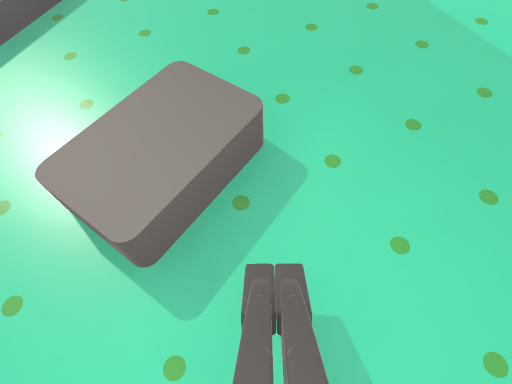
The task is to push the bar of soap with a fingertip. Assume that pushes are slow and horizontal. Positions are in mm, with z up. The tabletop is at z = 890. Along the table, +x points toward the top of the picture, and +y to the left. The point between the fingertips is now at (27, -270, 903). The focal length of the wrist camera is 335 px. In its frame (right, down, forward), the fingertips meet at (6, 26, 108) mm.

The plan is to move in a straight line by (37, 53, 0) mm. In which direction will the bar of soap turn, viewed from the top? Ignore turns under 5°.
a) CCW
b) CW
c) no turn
b

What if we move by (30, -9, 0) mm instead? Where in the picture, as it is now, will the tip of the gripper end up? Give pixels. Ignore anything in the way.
(295, 194)
